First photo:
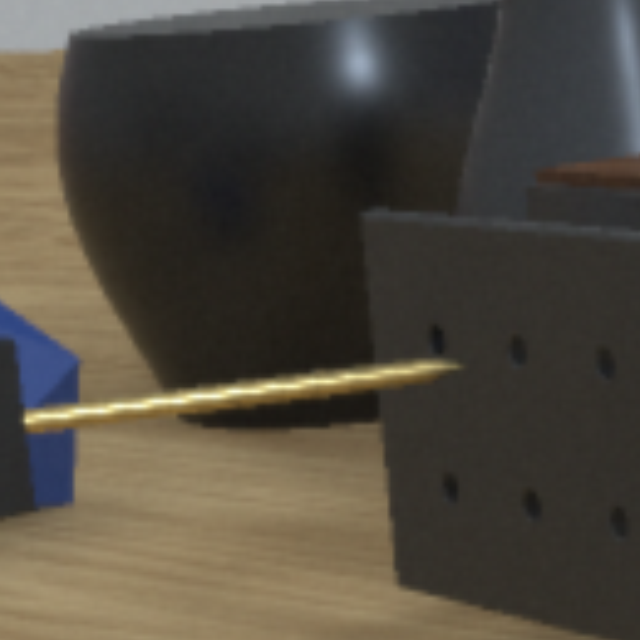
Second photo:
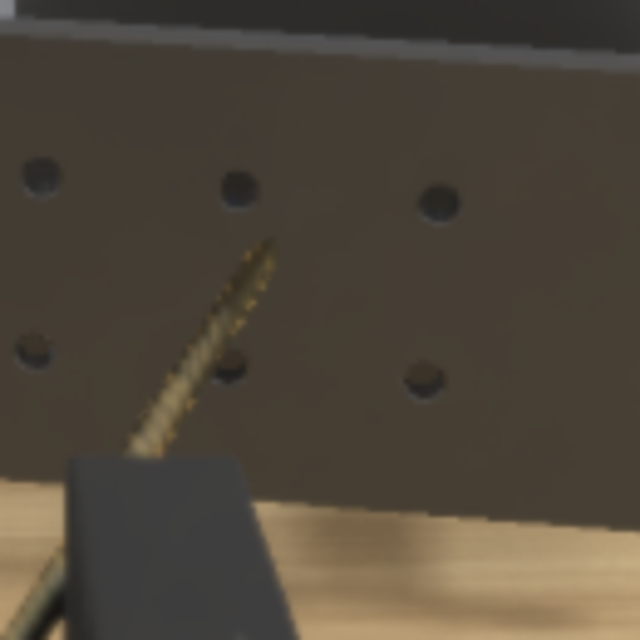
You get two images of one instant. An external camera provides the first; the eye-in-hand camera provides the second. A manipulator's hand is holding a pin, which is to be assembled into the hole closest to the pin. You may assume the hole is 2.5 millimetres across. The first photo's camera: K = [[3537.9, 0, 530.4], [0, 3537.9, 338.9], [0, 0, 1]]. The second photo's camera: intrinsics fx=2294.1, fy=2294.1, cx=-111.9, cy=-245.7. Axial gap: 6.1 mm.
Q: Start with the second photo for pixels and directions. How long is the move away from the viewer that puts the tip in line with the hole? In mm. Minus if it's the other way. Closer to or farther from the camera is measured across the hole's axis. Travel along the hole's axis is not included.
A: 0

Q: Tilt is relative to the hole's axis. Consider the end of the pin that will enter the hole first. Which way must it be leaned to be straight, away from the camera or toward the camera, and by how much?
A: Toward the camera, 2°

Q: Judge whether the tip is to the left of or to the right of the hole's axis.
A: right

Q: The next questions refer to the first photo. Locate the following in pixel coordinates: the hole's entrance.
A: (516, 351)

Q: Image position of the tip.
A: (464, 365)

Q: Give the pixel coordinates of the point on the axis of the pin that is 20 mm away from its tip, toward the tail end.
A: (212, 397)

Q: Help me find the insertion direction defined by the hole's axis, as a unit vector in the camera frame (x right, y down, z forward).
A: [0.84, -0.15, 0.52]

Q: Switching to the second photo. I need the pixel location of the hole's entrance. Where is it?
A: (238, 191)

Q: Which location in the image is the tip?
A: (274, 239)

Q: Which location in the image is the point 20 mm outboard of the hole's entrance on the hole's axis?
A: (248, 353)

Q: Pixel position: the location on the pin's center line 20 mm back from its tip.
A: (175, 398)

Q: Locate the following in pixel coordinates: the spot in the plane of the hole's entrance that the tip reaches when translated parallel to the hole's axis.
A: (270, 194)

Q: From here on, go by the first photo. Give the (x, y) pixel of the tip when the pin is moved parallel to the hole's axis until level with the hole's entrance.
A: (530, 353)

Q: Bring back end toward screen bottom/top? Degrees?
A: Toward screen bottom, 3°

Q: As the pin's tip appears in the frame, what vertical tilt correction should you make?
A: Tip tilted up
